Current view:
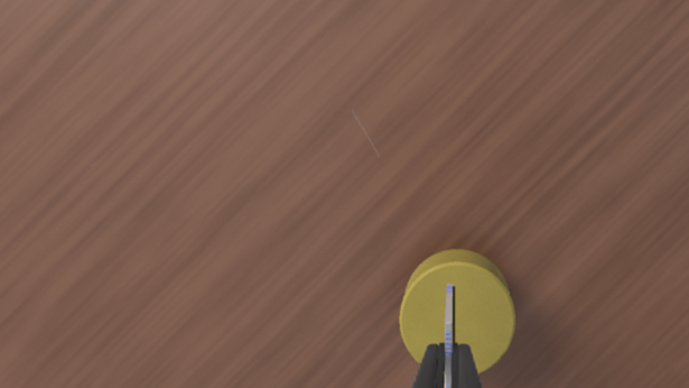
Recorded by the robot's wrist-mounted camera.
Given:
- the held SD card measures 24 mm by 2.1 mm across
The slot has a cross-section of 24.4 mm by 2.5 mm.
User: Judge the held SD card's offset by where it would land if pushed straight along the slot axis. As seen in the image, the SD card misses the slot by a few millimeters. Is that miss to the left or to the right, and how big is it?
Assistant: To the left, 1.1 mm

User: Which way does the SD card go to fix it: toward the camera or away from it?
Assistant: Away from the camera, 10.4 mm.

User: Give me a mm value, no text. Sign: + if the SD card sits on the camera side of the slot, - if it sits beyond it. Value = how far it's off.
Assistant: 10.4
